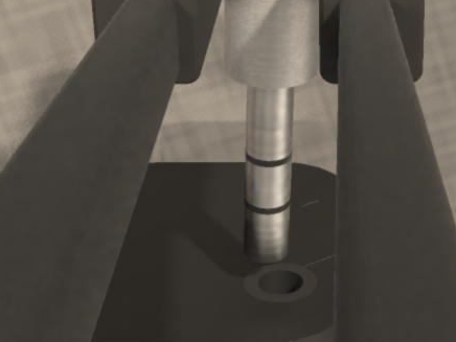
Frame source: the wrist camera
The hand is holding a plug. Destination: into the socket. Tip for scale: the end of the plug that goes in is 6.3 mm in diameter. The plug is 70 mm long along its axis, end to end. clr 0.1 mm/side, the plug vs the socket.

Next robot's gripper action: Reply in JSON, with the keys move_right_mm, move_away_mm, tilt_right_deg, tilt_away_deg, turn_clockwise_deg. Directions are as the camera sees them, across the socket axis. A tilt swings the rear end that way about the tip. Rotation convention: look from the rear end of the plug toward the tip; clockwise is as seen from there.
{"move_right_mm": 2.1, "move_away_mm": 1.3, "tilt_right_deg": -2, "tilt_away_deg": 7, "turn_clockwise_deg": 0}
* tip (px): (265, 255)
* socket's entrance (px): (280, 282)
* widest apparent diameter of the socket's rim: 46 px
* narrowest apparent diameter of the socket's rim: 24 px
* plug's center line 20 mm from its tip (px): (269, 132)
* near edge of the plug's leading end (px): (265, 265)
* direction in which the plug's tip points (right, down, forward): [-0.05, 0.93, 0.37]
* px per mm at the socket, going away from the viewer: 3.7
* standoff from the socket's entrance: 5.2 mm
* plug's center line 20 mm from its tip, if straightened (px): (264, 125)
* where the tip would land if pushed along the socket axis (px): (266, 287)
